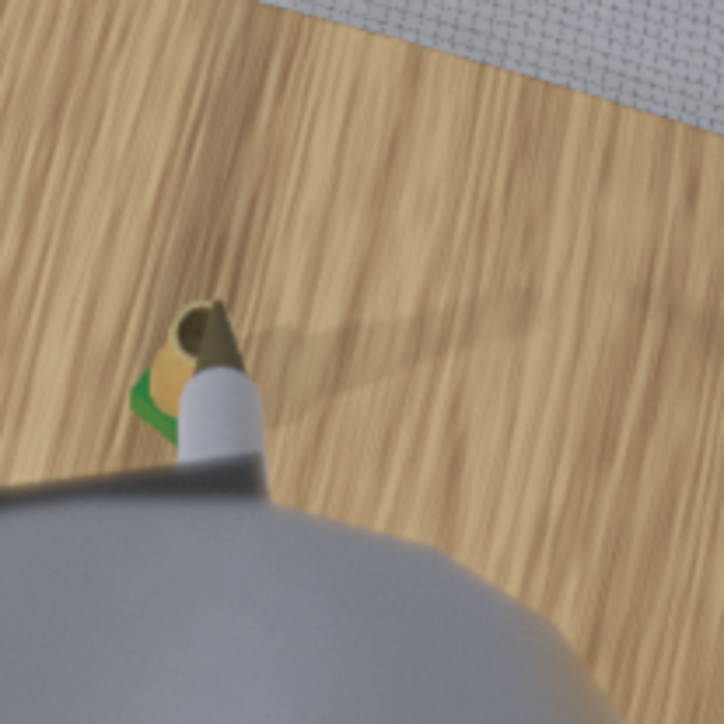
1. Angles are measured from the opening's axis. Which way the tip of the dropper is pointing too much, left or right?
It points too much to the right.
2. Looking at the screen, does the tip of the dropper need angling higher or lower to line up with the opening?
Lower
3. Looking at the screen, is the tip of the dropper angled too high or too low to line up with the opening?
Too high
